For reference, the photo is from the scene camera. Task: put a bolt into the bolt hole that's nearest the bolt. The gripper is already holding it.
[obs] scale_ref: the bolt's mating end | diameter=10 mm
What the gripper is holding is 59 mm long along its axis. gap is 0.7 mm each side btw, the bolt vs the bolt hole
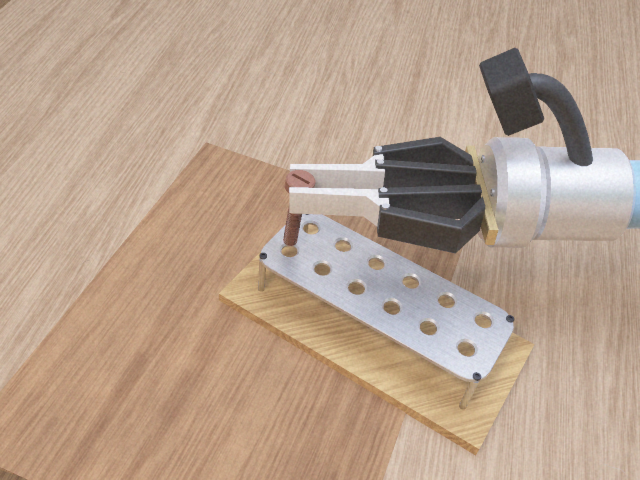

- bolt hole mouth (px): (289, 249)
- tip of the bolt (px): (290, 241)
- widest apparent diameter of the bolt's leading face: 14 px
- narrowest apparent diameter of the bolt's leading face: 10 px
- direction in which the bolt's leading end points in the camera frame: [-0.15, 0.68, 0.72]
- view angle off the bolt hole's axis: 42.2 degrees
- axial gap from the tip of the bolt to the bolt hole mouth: 8.7 mm
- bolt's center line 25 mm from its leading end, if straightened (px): (292, 216)
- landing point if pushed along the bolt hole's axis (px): (289, 249)
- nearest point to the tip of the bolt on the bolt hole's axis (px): (290, 241)
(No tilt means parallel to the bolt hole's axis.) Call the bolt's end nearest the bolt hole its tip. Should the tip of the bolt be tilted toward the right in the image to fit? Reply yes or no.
yes
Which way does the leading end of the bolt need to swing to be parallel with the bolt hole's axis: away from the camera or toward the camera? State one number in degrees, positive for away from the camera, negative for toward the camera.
0.3
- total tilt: 2.9 degrees
